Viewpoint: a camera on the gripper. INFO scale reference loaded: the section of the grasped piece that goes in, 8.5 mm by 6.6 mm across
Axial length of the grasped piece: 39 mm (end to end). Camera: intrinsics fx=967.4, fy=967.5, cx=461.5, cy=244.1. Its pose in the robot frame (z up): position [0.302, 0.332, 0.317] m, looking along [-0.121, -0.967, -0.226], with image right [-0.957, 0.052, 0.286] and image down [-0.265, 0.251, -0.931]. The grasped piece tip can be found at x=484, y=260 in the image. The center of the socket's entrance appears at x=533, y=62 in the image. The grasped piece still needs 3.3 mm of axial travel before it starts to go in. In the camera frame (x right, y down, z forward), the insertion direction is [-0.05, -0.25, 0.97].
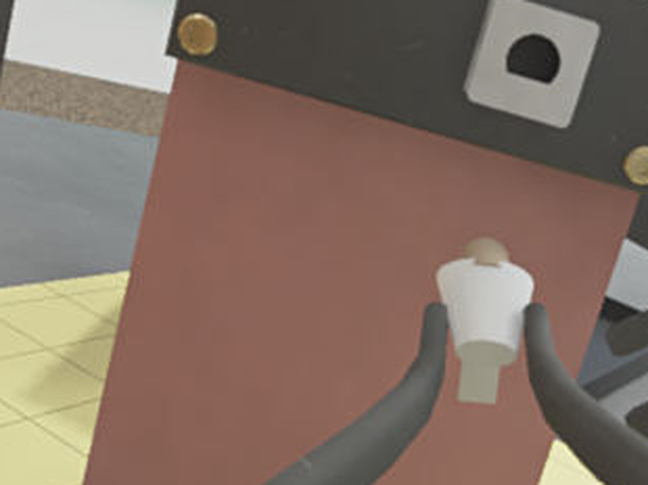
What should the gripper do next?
Swing the grasped piece's tail end 4 deg right and 4 deg up in the image, pivoting on its tip. Twist it 11 deg clockwise, as seen from its tail end. Shift the grasped piece 8.4 mm right and 33.9 mm up in the image. Then guide it straight in.
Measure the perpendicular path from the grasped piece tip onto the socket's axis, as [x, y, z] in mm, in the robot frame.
[1.7, 0.0, 34.9]
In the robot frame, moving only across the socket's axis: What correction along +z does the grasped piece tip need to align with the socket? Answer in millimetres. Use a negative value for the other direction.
34.9
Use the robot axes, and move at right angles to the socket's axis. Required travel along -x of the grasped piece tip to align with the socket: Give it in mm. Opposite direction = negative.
-1.7
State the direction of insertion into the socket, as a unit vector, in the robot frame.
[0.00, -1.00, 0.00]
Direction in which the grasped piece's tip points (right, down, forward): [0.01, -0.32, 0.95]
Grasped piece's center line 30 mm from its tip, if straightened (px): x=499, y=315
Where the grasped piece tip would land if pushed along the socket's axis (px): x=482, y=255
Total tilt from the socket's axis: 6 deg
